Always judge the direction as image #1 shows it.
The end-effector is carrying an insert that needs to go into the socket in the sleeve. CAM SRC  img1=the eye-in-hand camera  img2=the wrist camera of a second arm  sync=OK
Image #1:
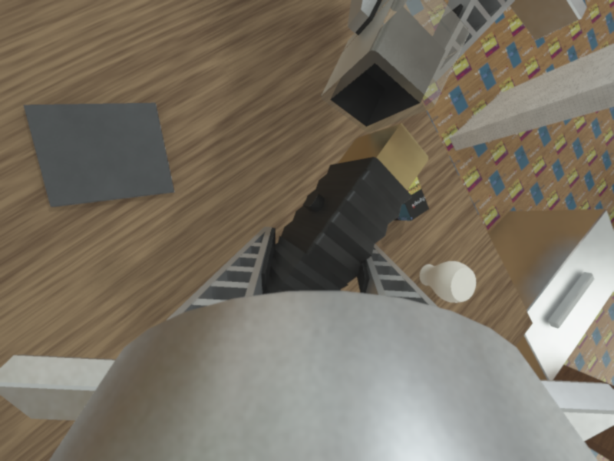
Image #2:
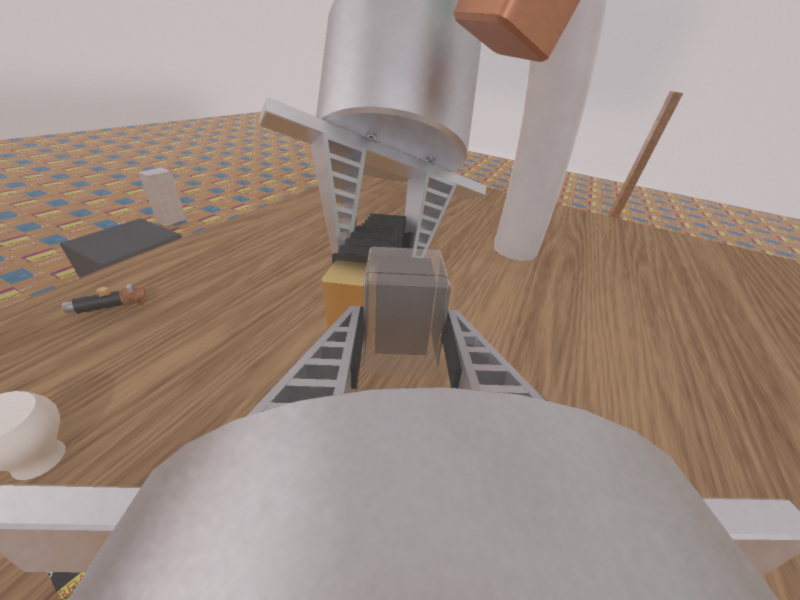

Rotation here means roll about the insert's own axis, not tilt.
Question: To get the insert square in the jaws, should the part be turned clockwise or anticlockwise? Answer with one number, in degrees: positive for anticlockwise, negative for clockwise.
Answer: +24
